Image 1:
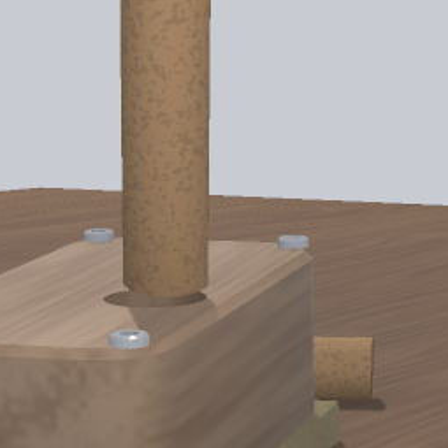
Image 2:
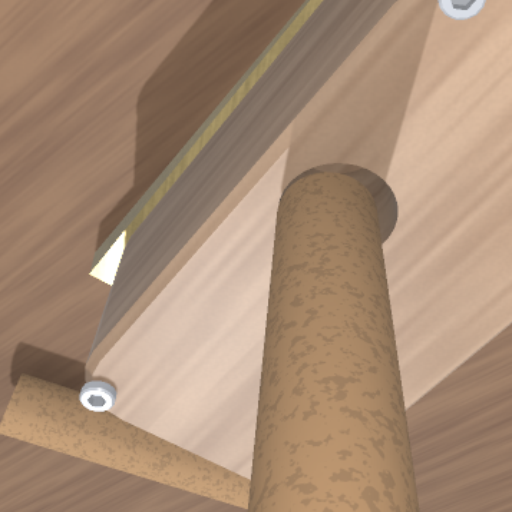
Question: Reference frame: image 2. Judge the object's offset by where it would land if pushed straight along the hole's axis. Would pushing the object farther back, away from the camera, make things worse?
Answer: No
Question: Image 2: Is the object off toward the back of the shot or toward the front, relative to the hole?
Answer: Toward the front
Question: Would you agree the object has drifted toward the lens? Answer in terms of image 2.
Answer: Yes
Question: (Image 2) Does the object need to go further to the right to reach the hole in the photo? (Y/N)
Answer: Y
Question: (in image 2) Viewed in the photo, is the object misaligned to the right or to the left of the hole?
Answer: Left
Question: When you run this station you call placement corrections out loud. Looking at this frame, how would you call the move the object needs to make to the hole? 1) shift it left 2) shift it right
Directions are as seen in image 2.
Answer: 2
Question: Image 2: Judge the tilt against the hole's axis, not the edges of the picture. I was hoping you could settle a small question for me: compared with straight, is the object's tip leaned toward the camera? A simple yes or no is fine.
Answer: No
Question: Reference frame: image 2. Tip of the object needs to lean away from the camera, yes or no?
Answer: No
